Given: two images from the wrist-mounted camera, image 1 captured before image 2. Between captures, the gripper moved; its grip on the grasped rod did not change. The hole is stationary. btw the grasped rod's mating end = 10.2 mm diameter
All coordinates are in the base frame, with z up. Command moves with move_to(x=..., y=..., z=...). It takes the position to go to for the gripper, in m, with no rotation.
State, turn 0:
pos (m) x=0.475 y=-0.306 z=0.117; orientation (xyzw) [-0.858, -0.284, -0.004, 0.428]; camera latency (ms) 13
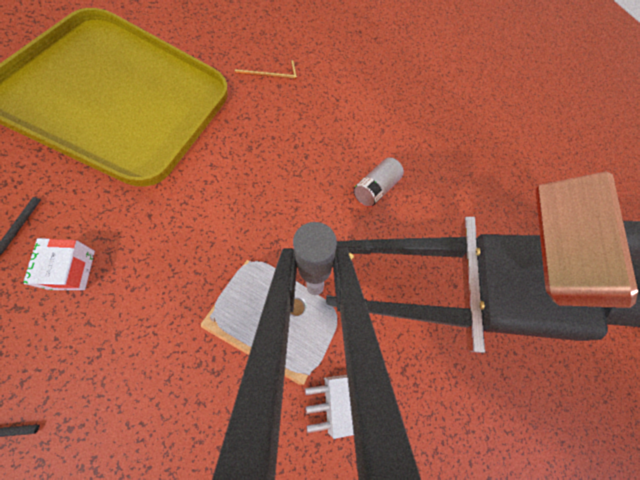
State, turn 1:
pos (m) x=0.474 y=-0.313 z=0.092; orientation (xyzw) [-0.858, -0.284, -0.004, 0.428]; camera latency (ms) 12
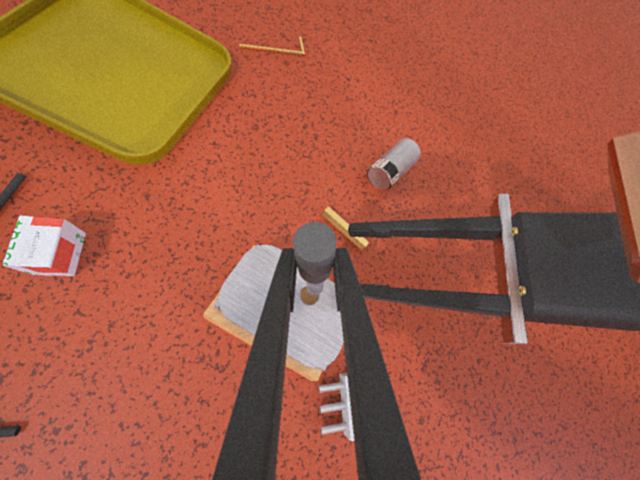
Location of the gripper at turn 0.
x=0.475 y=-0.306 z=0.117
